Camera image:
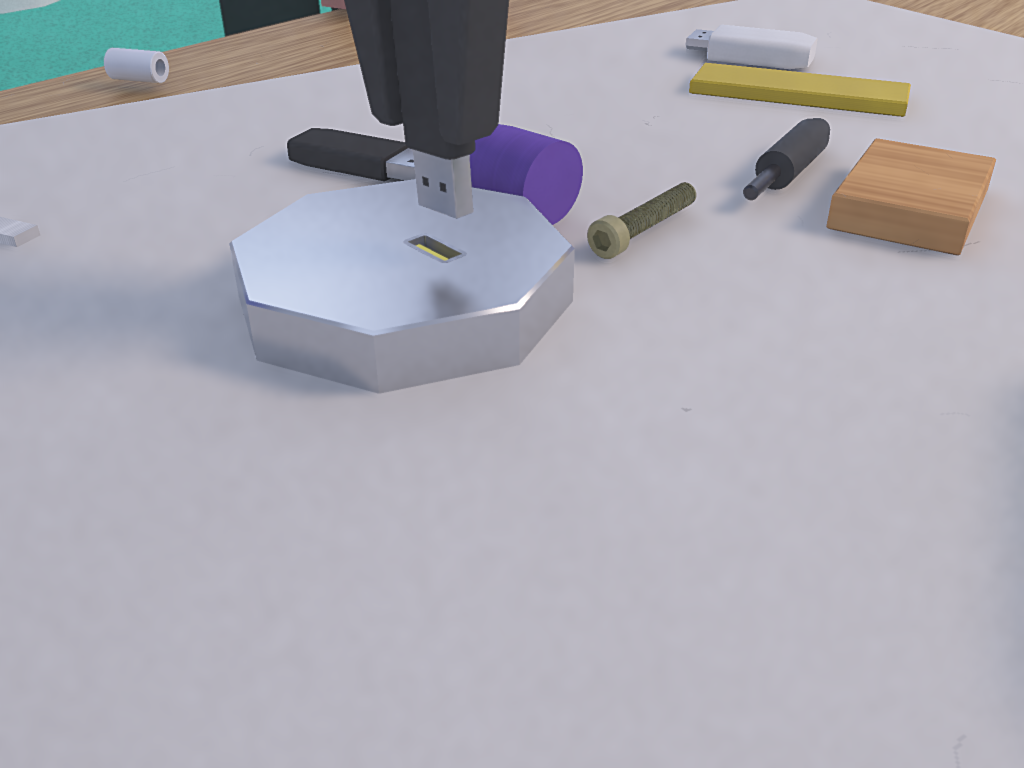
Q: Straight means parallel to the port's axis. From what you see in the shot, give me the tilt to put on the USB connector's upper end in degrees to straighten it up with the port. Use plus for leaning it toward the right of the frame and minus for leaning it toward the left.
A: 2°

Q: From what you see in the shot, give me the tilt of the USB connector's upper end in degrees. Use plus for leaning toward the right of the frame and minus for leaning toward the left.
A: -2°

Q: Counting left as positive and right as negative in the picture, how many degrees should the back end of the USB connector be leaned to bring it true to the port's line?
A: -2°

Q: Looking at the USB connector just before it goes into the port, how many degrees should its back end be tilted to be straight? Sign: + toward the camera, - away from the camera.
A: +3°

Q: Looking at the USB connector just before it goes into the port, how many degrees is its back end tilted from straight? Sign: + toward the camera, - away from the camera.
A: -3°

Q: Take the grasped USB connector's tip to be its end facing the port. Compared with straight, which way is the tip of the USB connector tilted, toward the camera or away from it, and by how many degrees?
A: Toward the camera, 3°

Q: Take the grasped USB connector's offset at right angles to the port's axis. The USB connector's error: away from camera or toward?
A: Toward the camera.

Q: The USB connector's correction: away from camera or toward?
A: Away from the camera.

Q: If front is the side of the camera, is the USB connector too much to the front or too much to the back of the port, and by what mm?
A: Too much to the front, 2.8 mm.

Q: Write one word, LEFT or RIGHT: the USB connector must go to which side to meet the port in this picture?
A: LEFT

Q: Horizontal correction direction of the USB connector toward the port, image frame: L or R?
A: L
